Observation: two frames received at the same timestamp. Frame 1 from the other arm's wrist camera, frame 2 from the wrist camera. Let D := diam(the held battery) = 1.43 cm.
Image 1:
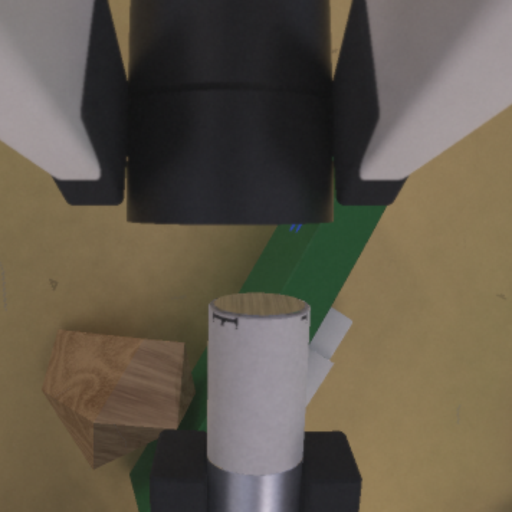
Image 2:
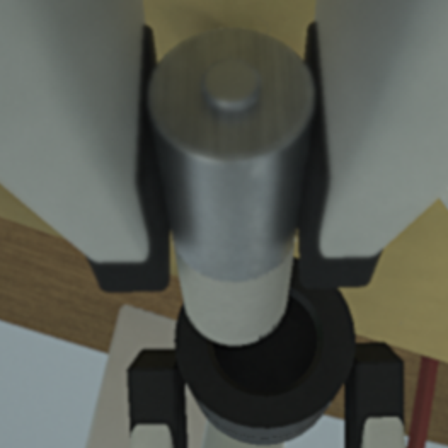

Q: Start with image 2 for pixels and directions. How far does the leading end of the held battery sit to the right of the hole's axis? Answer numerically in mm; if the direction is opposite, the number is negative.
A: -4.2

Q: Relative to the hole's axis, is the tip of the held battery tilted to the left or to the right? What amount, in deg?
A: 0.9 degrees left

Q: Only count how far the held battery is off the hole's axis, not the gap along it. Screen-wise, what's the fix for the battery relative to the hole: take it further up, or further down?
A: Take it further down on the screen.

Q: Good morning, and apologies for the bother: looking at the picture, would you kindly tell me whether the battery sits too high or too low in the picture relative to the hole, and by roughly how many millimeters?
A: Too high, by 3.4 mm

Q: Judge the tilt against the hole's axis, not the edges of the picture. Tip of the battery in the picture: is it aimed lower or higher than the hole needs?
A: lower

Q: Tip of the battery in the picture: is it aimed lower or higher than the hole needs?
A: lower
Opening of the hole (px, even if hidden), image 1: [230, 221]
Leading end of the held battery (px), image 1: [259, 303]
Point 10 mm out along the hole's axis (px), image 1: [230, 295]
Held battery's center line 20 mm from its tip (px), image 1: [255, 432]
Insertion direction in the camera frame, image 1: [0.00, -1.00, 0.05]
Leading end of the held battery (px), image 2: [235, 296]
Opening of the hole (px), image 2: [265, 338]
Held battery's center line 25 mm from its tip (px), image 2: [233, 218]
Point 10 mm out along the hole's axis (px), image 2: [265, 323]
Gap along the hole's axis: 11.7 mm
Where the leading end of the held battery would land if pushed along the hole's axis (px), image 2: [237, 316]
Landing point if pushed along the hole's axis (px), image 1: [259, 220]
